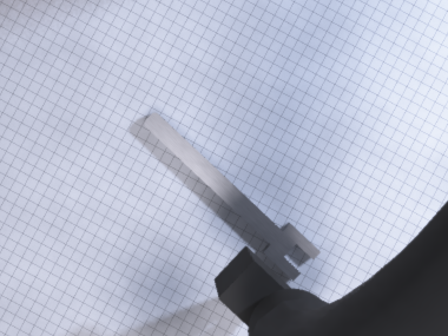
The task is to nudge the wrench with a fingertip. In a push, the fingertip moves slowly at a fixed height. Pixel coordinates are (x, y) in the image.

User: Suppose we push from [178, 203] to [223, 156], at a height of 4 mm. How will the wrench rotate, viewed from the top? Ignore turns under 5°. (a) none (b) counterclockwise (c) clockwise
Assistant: c
